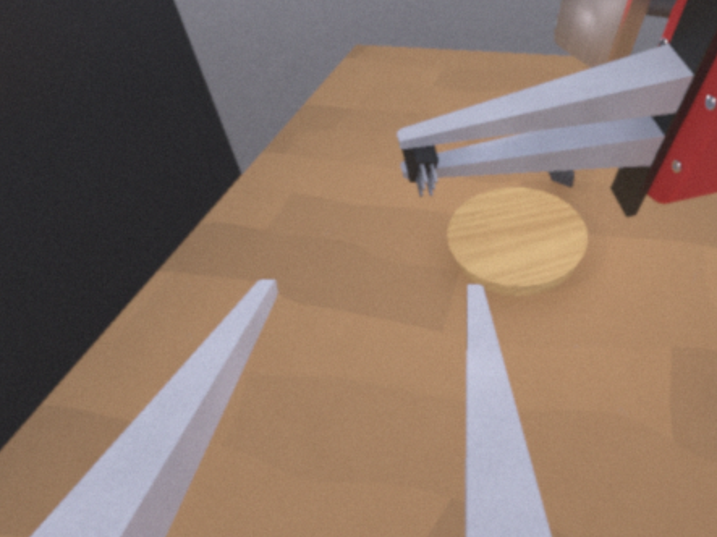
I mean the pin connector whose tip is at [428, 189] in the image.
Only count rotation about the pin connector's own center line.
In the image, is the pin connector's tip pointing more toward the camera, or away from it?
toward
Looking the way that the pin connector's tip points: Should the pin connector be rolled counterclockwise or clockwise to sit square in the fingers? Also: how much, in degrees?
14 degrees clockwise
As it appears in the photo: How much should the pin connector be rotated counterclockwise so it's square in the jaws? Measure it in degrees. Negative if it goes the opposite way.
14
